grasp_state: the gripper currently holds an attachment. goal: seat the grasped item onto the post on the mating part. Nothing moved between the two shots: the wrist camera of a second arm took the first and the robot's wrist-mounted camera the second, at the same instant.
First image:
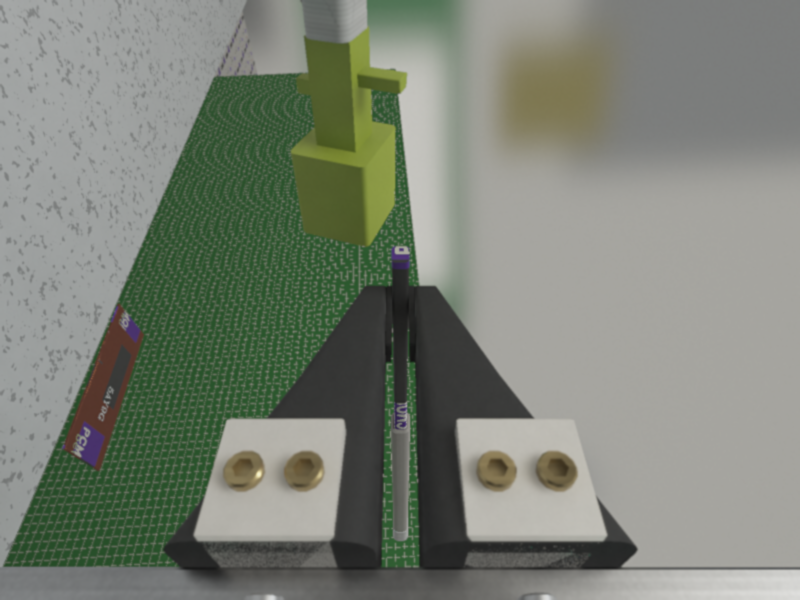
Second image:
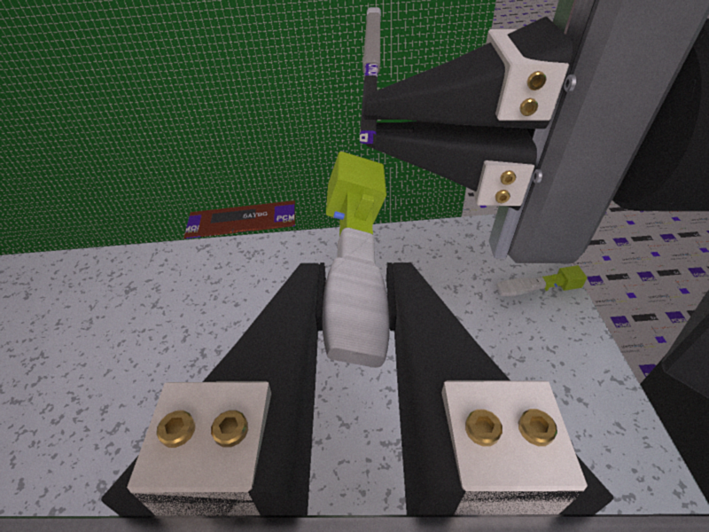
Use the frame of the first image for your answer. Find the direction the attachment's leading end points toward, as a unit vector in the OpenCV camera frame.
[-0.02, 0.68, 0.73]
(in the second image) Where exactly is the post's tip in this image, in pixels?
[367, 138]
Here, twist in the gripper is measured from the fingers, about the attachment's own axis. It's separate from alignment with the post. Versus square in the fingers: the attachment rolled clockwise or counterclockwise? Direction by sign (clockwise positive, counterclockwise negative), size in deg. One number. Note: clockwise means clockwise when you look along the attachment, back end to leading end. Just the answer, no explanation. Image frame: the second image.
19
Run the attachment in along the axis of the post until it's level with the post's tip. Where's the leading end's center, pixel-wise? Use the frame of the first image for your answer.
[352, 242]
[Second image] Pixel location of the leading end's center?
[355, 174]
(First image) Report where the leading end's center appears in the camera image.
[350, 217]
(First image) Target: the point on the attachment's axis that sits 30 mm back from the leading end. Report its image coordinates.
[339, 65]
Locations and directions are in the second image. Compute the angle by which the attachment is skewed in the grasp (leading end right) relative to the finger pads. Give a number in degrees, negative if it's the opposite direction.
0
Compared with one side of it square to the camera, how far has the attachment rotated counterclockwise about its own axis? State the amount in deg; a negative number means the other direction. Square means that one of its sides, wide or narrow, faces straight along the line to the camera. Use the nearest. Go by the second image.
-19
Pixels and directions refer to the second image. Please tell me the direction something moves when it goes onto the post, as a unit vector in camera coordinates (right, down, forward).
[0.04, -0.71, 0.70]
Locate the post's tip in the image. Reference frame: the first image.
[400, 254]
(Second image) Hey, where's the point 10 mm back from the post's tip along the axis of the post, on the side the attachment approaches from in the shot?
[367, 153]
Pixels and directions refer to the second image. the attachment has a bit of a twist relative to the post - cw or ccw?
cw
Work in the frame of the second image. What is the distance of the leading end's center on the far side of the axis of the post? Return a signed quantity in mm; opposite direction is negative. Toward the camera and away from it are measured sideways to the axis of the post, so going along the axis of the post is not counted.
10.5
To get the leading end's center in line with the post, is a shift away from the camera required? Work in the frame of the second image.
No
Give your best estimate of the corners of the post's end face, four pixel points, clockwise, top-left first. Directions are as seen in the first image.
[391, 246], [409, 246], [409, 262], [391, 262]
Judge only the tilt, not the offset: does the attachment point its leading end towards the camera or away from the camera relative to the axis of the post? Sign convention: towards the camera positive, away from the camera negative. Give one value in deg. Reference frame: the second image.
-1
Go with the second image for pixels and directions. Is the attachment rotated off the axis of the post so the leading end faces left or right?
Left
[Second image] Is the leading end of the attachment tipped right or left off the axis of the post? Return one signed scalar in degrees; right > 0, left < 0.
-3
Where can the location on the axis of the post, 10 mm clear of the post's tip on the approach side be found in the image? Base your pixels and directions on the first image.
[400, 213]
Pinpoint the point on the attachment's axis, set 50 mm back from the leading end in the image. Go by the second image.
[355, 276]
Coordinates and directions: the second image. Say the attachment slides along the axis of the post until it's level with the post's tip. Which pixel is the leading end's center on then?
[356, 165]
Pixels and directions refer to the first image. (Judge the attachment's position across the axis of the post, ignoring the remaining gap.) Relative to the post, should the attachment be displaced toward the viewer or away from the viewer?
Toward the viewer
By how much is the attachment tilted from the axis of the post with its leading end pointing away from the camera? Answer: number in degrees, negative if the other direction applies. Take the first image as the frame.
3
